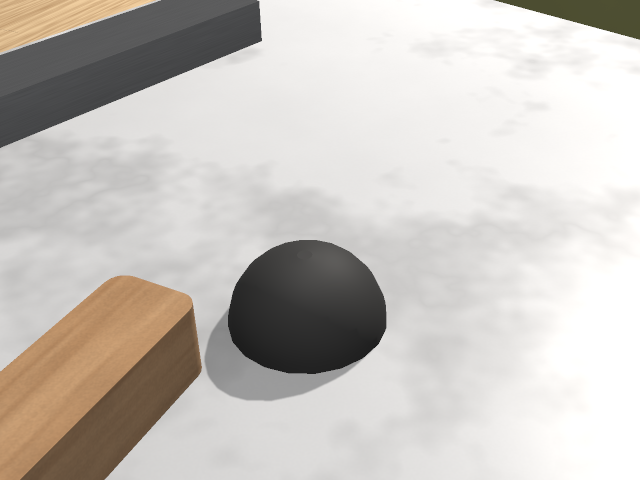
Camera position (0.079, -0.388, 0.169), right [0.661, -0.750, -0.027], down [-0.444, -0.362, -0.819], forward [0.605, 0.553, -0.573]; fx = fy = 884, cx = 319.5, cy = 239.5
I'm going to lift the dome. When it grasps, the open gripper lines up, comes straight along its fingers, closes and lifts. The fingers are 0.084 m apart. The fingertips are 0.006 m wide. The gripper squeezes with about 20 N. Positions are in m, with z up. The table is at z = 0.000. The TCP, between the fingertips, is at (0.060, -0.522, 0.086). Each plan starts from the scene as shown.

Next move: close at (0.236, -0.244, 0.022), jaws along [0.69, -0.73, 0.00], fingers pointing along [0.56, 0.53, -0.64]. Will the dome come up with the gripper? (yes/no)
no

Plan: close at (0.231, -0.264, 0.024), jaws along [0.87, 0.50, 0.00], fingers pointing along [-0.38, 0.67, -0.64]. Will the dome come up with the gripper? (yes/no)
no

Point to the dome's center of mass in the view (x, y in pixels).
(306, 295)
